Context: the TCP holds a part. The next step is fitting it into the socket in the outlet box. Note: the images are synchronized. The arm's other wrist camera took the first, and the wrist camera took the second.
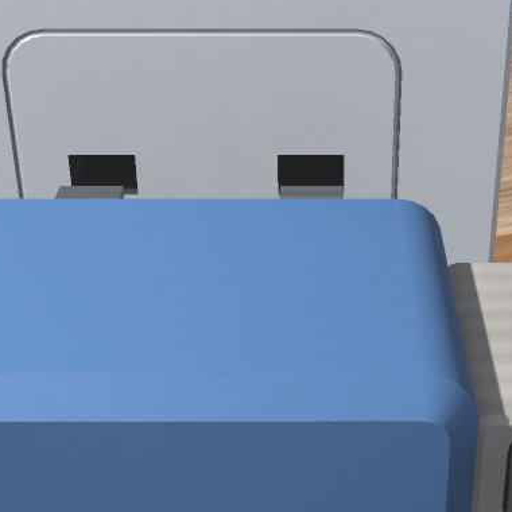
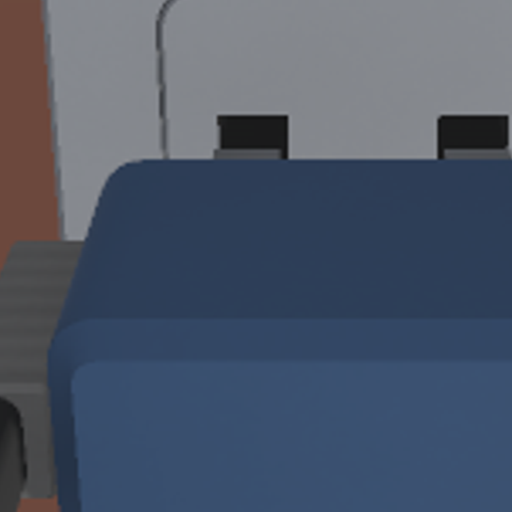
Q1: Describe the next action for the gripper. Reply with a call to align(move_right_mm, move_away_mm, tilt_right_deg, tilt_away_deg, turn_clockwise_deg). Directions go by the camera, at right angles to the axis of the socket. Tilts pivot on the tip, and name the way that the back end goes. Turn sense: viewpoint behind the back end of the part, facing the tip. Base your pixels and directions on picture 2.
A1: align(0.1, -0.1, 0, 0, 0)
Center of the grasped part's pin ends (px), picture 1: [203, 201]
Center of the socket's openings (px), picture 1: [207, 175]
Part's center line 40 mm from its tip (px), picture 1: [150, 471]
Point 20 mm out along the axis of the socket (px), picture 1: [187, 275]
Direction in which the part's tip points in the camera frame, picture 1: [0.00, -0.46, 0.89]
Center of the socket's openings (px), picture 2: [363, 137]
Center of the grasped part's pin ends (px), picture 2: [362, 164]
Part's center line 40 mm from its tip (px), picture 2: [362, 419]
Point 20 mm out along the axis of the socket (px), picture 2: [363, 236]
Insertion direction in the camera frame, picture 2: [0.00, -0.35, 0.94]
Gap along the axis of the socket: 5.9 mm
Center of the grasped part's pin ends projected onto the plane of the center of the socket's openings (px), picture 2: [362, 137]
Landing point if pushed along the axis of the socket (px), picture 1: [208, 174]
